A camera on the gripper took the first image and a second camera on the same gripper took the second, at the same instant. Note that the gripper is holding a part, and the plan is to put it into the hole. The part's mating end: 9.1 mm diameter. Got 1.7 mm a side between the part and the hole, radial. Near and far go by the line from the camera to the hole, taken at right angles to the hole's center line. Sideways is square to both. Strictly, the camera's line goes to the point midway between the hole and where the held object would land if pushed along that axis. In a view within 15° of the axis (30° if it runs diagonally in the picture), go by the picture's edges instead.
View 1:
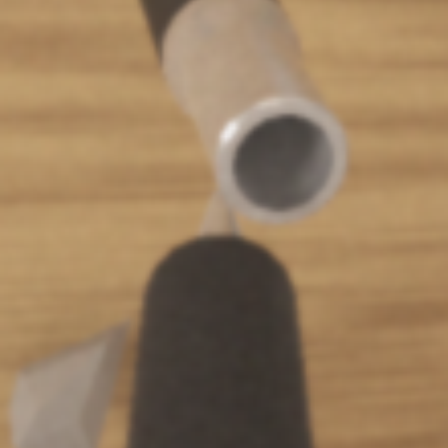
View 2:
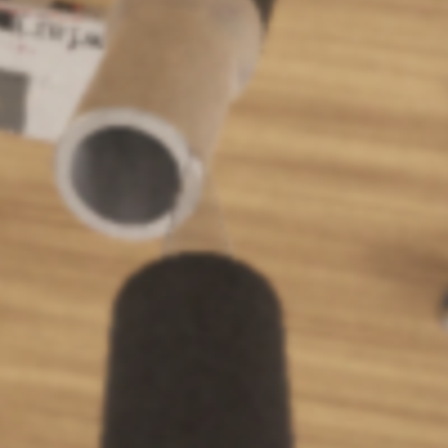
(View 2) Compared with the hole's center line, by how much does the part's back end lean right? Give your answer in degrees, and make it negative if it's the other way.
11
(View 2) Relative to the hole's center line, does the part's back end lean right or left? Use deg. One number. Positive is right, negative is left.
11
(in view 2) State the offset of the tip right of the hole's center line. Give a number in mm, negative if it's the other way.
6.3
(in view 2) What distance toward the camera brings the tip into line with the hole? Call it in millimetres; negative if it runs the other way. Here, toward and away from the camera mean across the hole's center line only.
-5.8
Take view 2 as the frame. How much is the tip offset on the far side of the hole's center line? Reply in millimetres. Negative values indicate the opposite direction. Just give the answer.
-5.8
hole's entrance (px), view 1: x=283, y=163
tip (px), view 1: x=219, y=197
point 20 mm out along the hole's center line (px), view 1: x=327, y=252
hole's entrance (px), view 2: x=125, y=176
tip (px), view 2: x=197, y=156
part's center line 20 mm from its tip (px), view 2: x=197, y=286
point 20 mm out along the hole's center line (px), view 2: x=77, y=293
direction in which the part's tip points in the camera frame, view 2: [0.00, -0.40, 0.92]
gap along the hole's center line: 0.3 mm
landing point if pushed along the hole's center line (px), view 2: x=197, y=154
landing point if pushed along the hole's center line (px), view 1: x=219, y=196
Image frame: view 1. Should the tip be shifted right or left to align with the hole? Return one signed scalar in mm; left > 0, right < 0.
-8.5
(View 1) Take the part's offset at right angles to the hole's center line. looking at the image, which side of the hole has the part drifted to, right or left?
left
